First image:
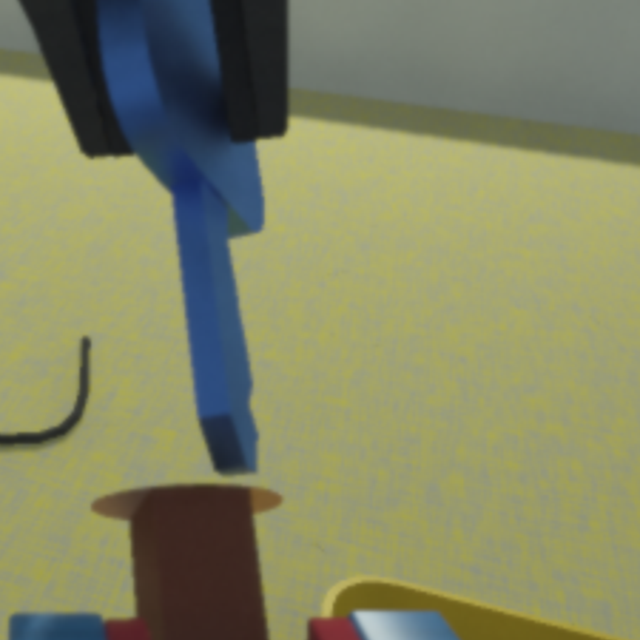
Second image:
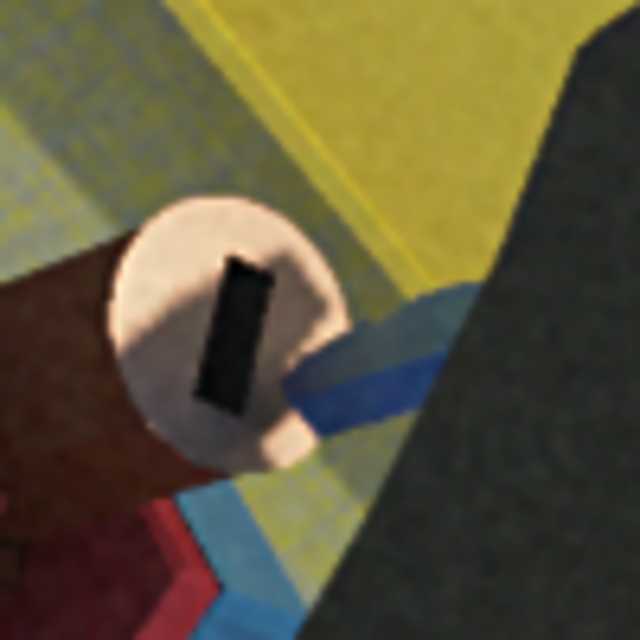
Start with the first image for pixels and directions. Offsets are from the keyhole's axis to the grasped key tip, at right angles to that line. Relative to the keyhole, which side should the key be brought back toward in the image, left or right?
Left

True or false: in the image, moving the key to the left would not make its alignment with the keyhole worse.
True

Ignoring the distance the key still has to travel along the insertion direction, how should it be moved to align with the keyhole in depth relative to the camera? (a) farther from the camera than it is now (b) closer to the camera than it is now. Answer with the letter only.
a
